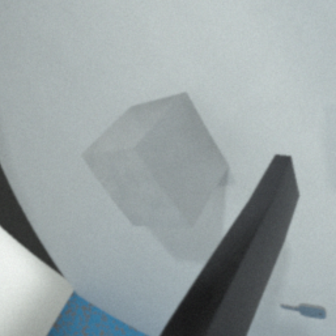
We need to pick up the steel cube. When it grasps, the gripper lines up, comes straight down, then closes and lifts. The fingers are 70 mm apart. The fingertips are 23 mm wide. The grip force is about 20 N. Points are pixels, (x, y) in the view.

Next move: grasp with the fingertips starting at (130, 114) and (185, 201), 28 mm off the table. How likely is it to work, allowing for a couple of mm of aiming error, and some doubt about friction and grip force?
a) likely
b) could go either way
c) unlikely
a
